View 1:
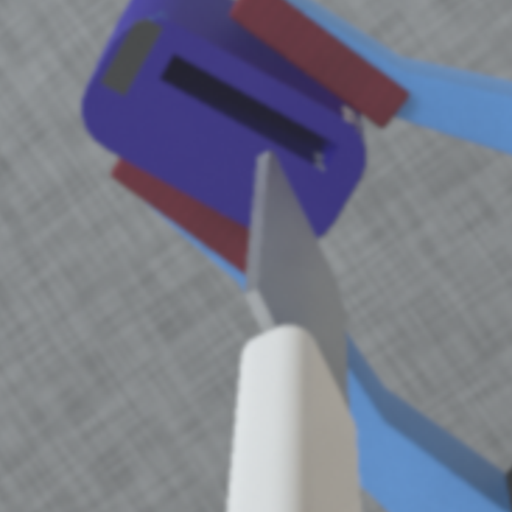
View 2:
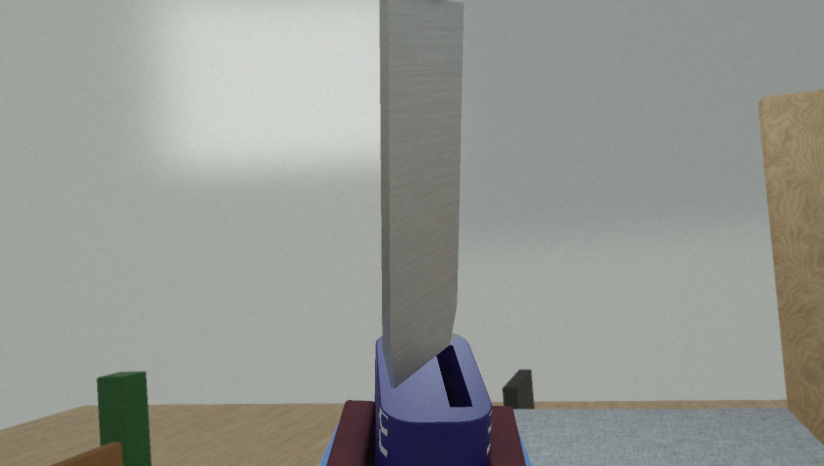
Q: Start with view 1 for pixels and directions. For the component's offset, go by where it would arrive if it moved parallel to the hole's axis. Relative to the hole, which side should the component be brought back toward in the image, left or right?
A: Left
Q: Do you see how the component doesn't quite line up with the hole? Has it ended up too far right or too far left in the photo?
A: It's ended up too far right.
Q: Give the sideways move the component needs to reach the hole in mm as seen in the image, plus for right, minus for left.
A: -7.8 mm
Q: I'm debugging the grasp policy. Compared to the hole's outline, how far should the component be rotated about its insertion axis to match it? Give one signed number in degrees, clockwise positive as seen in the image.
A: -35°
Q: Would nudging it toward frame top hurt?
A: No
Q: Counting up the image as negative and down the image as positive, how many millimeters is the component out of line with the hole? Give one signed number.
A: +13.3 mm
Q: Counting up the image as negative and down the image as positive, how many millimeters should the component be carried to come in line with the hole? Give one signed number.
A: -13.3 mm
